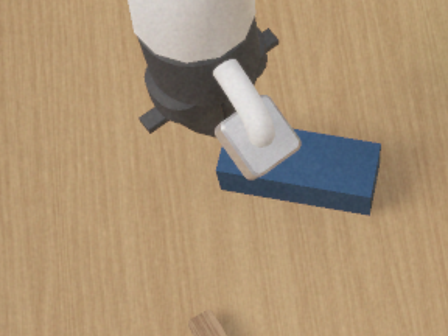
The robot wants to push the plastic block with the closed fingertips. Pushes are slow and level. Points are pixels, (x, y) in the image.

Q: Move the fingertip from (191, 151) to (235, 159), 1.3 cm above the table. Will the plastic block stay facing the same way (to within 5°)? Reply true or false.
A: true
